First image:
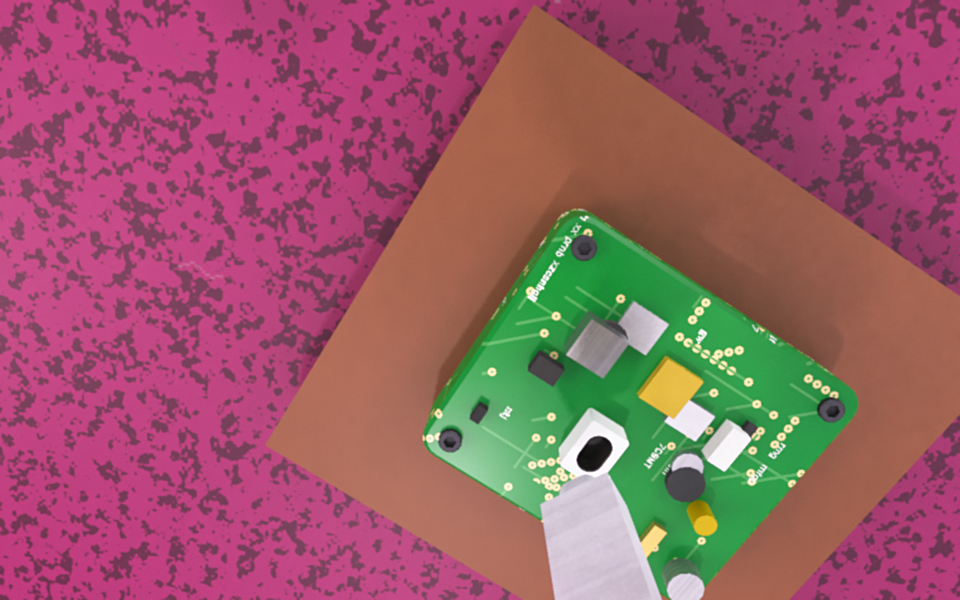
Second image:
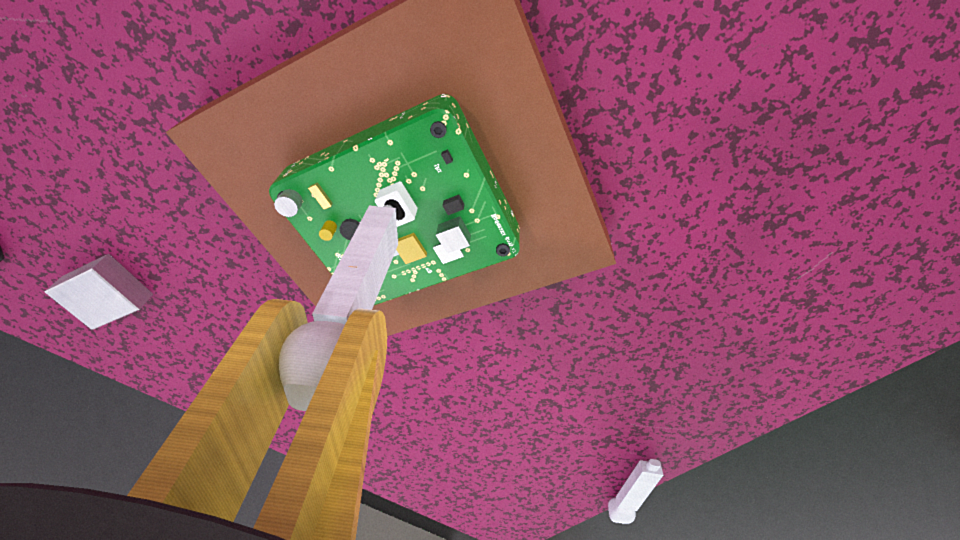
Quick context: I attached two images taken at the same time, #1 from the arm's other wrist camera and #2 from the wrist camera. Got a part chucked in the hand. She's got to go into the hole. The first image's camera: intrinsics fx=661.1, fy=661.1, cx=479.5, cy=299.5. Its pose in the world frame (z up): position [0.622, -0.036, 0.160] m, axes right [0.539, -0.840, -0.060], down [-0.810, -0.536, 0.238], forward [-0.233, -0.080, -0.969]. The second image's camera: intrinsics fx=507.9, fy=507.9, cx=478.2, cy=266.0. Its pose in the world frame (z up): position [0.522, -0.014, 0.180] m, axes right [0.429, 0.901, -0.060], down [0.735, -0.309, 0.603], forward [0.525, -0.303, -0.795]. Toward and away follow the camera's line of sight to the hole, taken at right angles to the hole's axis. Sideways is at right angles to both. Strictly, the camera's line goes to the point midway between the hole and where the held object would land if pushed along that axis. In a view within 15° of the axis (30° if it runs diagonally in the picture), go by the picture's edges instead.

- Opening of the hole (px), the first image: (594, 454)
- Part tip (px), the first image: (578, 488)
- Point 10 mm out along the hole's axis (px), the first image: (600, 480)
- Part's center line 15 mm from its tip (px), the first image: (592, 540)
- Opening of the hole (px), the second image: (394, 209)
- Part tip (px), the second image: (388, 215)
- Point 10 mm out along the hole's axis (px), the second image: (388, 227)
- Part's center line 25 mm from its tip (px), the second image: (364, 268)
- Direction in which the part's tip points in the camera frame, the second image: [0.12, -0.63, 0.77]
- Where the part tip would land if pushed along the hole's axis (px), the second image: (395, 198)
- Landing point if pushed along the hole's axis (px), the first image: (574, 461)
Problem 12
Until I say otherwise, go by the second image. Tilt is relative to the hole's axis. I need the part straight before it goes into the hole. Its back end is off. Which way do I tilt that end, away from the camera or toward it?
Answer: Toward the camera.
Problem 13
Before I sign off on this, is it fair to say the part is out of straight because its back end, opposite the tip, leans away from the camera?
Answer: Yes
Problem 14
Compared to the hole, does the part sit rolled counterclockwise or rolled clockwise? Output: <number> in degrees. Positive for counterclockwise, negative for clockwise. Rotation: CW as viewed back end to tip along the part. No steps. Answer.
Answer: -28.0
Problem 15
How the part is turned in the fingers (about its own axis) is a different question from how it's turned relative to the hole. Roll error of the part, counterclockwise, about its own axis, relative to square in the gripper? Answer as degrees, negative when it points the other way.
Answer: 0.0
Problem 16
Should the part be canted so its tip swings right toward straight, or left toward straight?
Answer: Left
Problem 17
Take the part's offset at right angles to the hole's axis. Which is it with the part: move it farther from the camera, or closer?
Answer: Move it farther from the camera, 4 mm.
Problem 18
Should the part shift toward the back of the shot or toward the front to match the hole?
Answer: Toward the back
